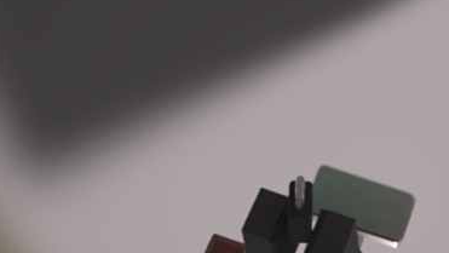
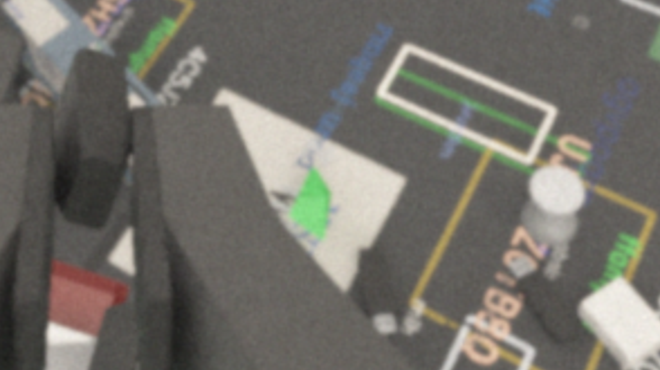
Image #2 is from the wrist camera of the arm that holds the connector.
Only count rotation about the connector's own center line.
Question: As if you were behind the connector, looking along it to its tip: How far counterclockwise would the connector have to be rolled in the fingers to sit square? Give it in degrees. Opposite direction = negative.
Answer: 19
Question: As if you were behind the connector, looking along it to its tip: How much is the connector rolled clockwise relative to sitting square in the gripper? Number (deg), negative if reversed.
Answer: 19
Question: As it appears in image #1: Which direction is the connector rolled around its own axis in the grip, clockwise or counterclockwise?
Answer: counterclockwise
